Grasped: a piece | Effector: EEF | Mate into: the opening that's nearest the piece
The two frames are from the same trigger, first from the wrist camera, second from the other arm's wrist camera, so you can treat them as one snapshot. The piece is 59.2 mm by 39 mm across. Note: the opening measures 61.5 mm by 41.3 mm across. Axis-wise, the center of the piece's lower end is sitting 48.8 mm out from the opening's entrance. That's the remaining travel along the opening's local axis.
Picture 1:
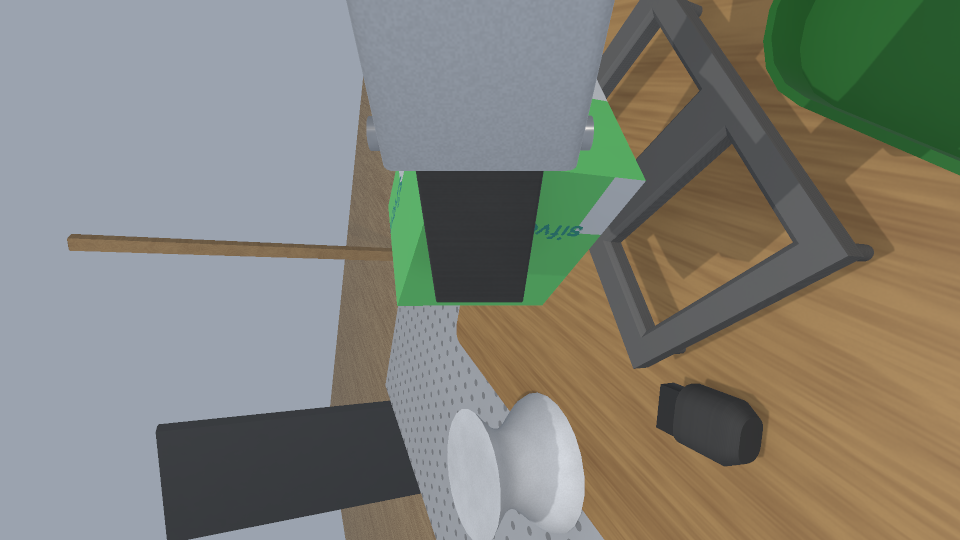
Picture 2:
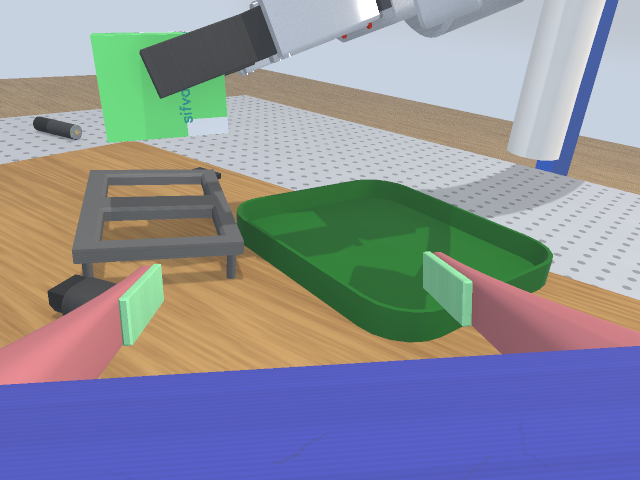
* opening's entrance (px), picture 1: (679, 241)
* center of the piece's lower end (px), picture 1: (566, 202)
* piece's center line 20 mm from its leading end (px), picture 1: (506, 197)
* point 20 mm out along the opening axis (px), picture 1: (636, 238)
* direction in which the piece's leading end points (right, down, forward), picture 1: [0.94, 0.02, 0.34]
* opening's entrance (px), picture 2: (160, 221)
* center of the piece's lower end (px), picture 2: (166, 130)
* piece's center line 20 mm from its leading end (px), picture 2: (161, 92)
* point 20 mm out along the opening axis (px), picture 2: (159, 186)
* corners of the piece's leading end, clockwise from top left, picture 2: (107, 128), (215, 120), (228, 133), (107, 142)
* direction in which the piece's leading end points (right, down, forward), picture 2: [0.01, 0.92, 0.39]
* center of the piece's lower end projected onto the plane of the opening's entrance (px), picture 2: (169, 215)
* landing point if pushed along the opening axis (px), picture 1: (679, 214)
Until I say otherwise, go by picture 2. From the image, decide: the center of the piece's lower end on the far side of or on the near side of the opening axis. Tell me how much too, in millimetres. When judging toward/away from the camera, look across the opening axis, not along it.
8.4 mm to the far side
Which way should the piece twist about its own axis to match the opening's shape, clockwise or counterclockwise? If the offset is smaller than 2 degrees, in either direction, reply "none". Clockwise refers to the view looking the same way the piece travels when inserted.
clockwise
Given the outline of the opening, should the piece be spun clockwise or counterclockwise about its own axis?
clockwise
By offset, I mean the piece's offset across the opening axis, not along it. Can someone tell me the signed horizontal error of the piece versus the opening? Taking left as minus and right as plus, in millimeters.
+4.6 mm
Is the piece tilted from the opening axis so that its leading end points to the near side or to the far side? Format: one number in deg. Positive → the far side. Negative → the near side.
-3
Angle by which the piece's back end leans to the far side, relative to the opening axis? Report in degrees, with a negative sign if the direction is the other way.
3
